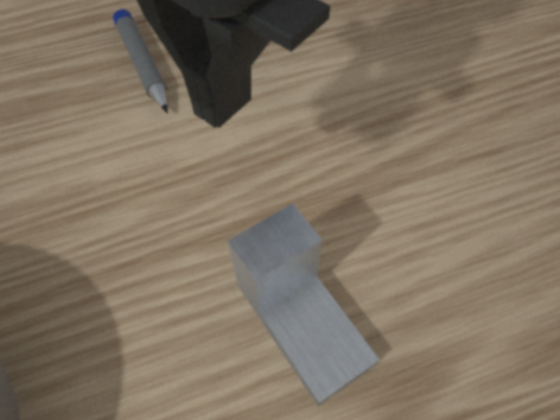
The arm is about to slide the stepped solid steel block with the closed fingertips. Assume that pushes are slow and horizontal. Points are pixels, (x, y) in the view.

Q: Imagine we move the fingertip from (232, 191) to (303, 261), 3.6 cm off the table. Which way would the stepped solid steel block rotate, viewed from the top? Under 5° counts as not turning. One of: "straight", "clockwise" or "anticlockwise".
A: clockwise
